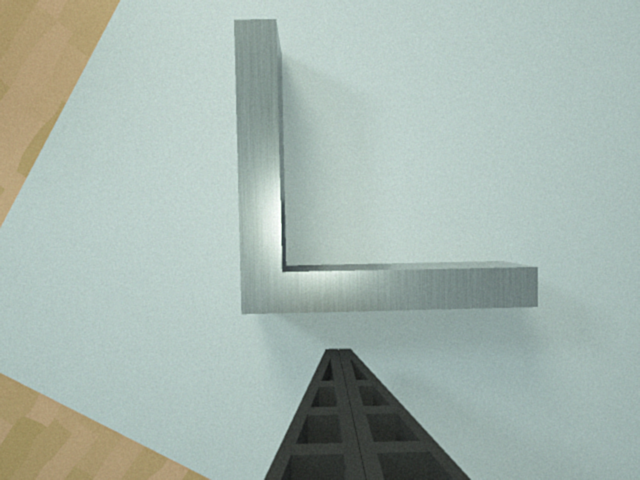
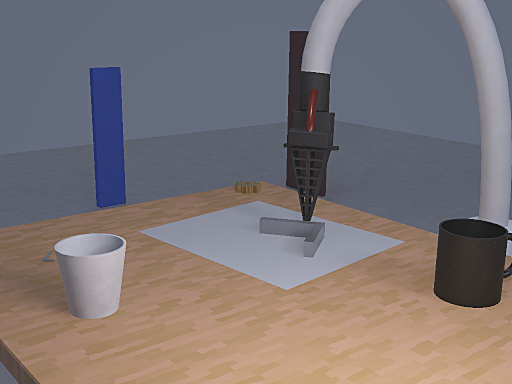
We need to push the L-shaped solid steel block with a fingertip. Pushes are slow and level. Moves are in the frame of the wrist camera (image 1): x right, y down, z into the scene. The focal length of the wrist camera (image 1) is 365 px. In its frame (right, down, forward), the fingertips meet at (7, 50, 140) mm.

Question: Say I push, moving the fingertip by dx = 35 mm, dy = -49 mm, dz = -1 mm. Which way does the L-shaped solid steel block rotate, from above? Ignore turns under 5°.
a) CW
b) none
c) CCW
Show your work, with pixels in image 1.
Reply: The push goes from (338, 369) to (428, 242).
In image 1, it goes mostly up.
The center of mass is at (329, 226).
The push's line passes right of the center of mass.
Pushing up, right of the center of mass, turns it counterclockwise.
Answer: c
